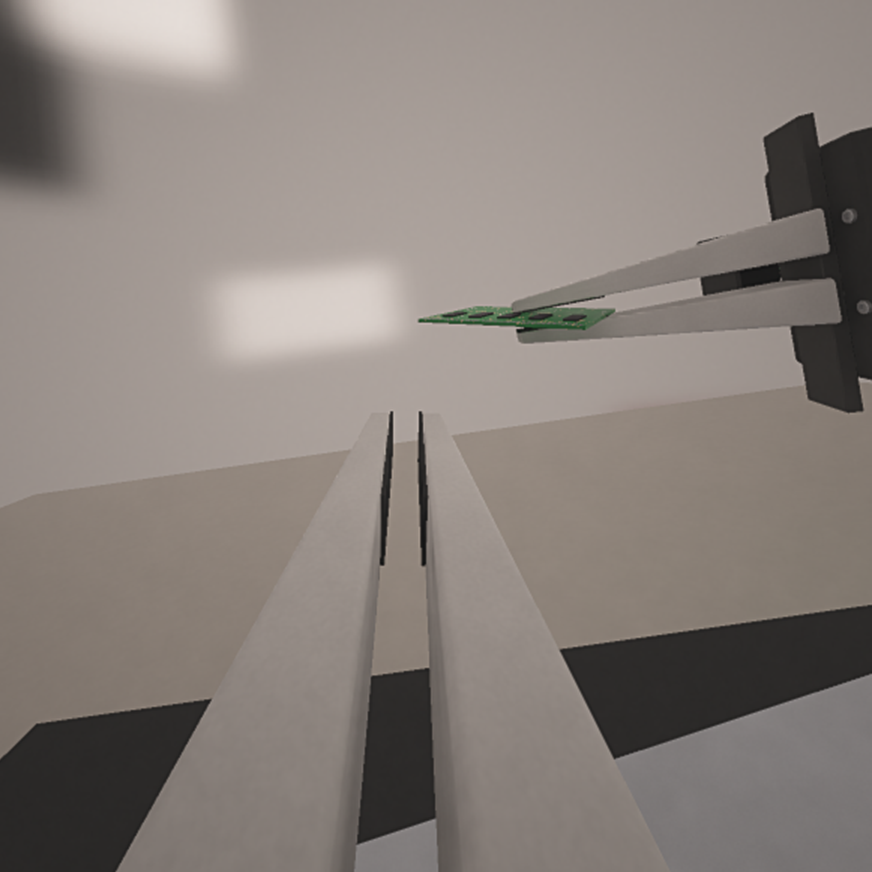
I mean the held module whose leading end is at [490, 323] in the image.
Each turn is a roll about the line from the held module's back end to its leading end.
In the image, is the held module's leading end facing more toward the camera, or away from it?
toward
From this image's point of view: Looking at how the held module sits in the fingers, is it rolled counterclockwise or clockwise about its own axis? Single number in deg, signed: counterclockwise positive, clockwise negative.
-11
